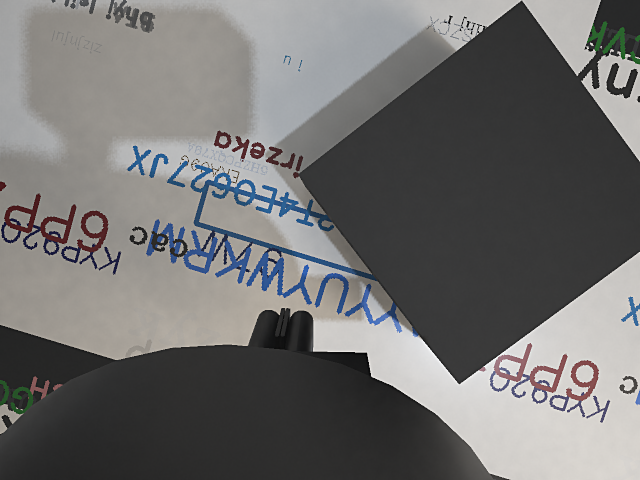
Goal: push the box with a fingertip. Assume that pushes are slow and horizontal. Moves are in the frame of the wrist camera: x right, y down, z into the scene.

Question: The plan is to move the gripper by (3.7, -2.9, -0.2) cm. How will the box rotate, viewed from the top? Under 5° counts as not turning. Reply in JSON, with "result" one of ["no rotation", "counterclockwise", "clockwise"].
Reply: {"result": "no rotation"}

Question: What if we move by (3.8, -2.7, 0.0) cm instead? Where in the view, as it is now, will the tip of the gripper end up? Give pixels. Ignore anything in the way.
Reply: (425, 245)

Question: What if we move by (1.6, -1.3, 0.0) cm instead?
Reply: (343, 297)
